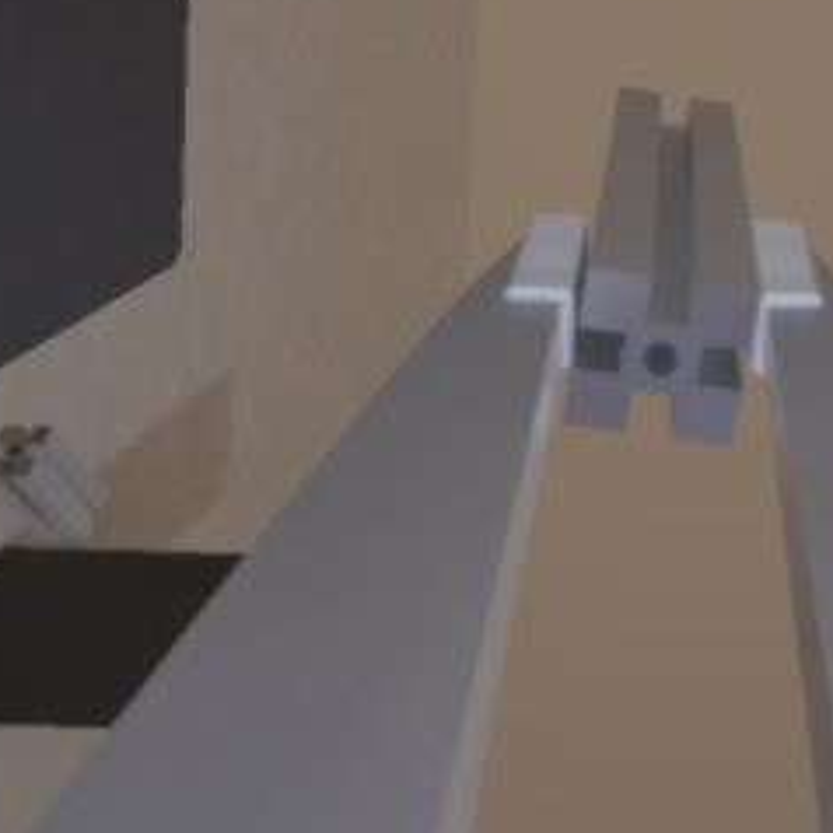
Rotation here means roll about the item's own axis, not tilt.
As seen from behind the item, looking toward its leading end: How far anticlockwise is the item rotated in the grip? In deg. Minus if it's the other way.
-8
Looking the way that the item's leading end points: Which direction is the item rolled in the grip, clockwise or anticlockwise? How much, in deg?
Clockwise, 8°
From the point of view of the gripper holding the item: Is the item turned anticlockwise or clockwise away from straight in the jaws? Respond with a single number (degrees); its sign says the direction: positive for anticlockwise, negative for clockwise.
-8
